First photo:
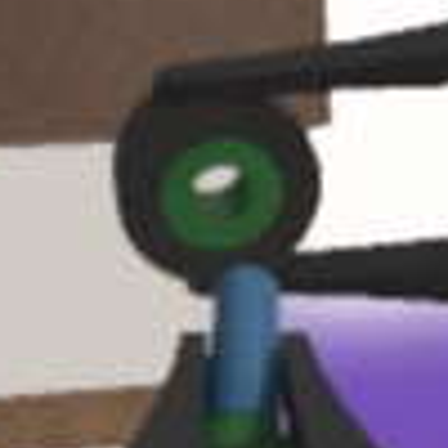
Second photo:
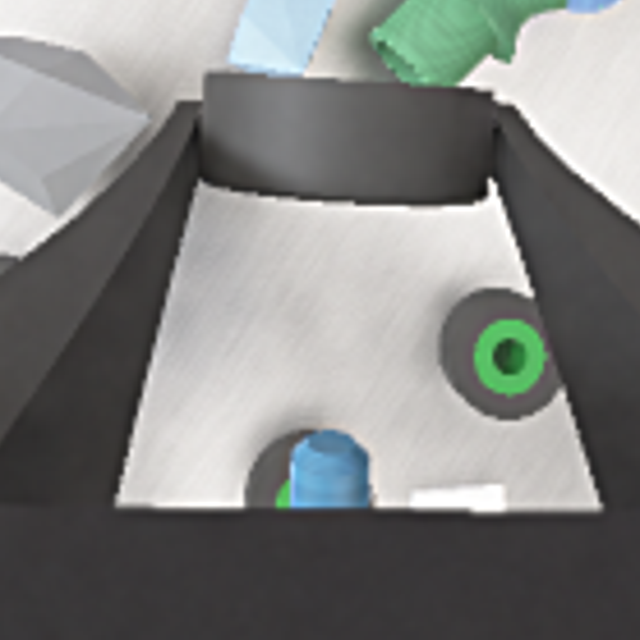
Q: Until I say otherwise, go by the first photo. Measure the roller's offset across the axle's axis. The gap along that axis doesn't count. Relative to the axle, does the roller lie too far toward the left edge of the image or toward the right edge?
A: It lies too far toward the left edge.

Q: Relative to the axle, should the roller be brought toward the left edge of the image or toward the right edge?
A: It should be brought toward the right edge.

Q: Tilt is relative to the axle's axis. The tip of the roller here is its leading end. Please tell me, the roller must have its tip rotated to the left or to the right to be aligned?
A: To the left.

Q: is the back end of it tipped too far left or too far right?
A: left

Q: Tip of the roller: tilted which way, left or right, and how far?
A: 11° to the right

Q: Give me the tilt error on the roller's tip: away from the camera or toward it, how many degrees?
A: Toward the camera, 5°

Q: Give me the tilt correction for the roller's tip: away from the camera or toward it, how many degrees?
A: Away from the camera, 5°

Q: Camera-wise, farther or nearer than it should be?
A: Farther
